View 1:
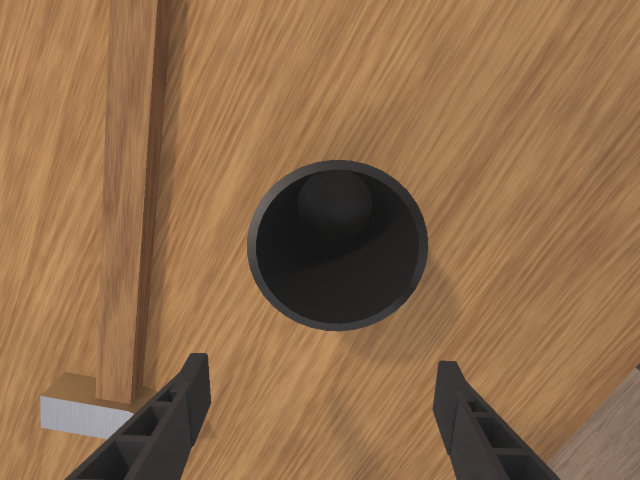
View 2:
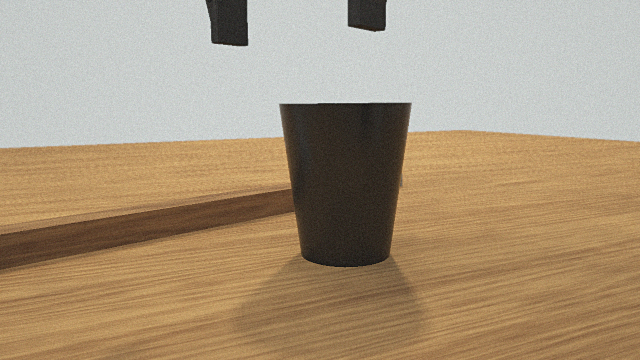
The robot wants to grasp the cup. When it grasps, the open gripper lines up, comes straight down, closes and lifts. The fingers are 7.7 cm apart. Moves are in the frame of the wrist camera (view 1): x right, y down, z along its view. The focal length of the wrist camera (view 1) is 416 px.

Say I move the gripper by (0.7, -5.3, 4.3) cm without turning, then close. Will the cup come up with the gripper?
Yes.

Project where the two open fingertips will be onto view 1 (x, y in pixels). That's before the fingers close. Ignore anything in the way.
(251, 228) and (424, 232)

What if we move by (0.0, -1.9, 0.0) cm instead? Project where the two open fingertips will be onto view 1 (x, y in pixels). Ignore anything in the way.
(210, 322) and (435, 329)

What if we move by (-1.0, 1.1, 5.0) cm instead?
(217, 365) and (384, 370)

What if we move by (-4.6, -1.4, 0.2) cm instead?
(78, 337) and (299, 343)
